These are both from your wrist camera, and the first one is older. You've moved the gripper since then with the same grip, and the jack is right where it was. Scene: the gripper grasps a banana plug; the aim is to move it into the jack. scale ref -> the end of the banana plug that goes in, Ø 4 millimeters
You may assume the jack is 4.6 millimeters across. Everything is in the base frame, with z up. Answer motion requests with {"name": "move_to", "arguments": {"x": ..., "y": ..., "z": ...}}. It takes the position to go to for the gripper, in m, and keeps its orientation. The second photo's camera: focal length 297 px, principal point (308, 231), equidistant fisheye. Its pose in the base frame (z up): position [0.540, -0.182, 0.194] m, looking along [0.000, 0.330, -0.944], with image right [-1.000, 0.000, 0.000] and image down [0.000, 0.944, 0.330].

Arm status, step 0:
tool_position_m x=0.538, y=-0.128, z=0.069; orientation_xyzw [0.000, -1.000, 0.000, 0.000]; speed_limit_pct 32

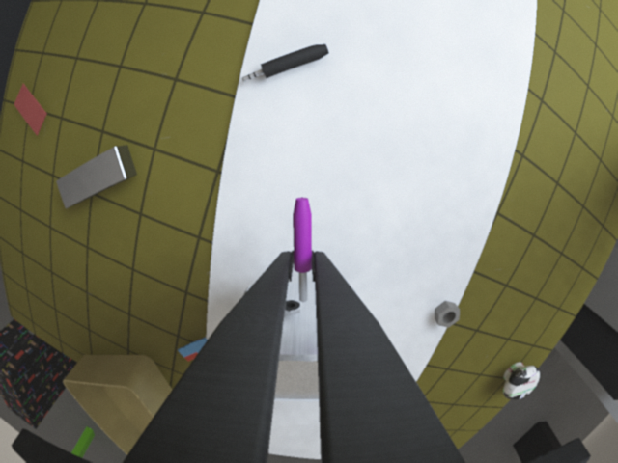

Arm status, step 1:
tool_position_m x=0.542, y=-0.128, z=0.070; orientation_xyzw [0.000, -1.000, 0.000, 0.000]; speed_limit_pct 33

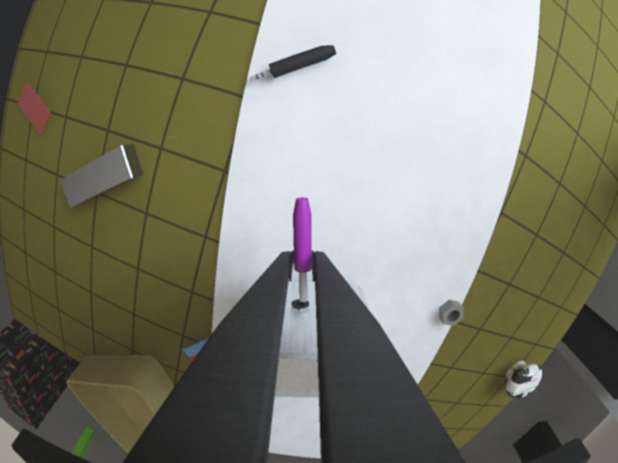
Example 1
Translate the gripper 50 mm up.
{"name": "move_to", "arguments": {"x": 0.542, "y": -0.128, "z": 0.120}}

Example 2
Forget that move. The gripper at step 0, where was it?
x=0.538, y=-0.128, z=0.069

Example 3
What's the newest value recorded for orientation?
[0.000, -1.000, 0.000, 0.000]

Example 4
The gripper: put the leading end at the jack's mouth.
{"name": "move_to", "arguments": {"x": 0.544, "y": -0.123, "z": 0.065}}
